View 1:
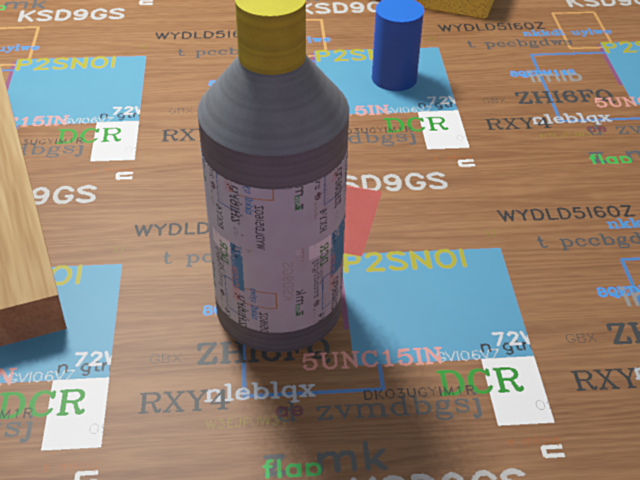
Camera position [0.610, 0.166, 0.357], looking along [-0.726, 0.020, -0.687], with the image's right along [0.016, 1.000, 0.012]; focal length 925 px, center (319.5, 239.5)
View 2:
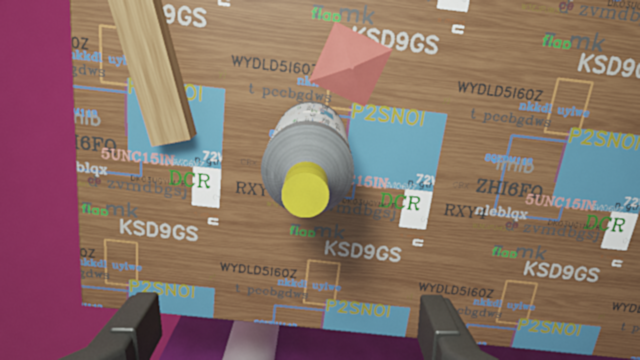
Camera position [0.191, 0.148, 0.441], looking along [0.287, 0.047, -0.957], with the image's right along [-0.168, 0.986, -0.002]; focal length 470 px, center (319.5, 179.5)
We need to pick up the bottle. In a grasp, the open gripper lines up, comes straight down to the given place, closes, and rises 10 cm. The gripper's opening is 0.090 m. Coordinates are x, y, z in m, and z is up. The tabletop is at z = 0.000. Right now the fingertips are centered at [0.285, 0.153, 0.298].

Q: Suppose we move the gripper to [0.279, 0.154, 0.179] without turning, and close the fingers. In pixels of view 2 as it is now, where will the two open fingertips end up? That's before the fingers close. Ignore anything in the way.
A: [228, 192] and [381, 193]

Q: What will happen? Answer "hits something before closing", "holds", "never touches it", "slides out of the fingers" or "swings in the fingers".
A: never touches it
